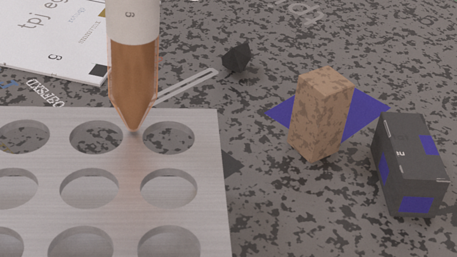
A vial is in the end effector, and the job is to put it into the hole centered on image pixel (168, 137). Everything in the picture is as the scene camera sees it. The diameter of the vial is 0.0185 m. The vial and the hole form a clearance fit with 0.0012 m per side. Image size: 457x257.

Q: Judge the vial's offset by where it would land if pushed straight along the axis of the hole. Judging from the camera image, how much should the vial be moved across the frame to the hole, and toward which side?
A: 14 mm toward the right

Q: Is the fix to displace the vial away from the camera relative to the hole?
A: No

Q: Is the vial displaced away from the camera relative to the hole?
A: Yes

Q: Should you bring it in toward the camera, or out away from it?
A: In toward the camera
